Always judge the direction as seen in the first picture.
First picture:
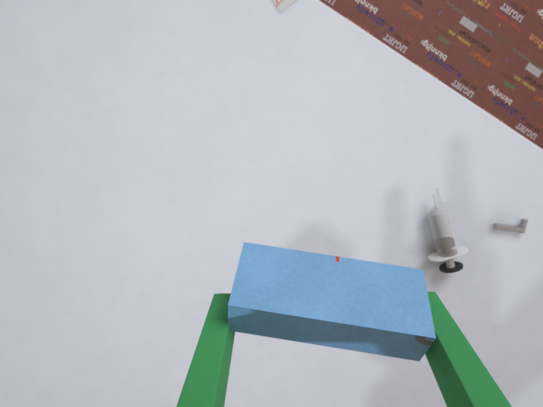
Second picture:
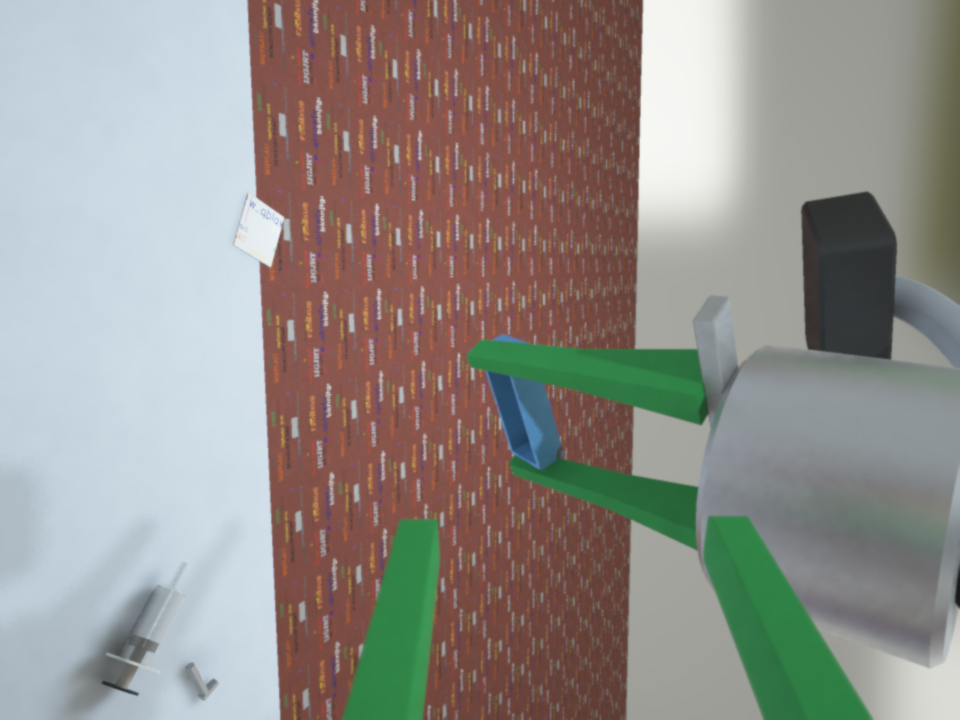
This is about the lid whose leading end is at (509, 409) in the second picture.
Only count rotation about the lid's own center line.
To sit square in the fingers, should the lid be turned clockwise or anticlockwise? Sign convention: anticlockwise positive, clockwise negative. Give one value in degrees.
6.9
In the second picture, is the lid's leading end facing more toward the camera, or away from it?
Toward
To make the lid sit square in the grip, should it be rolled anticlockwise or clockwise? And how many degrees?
6.9° anticlockwise
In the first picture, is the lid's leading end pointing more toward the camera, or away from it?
Away
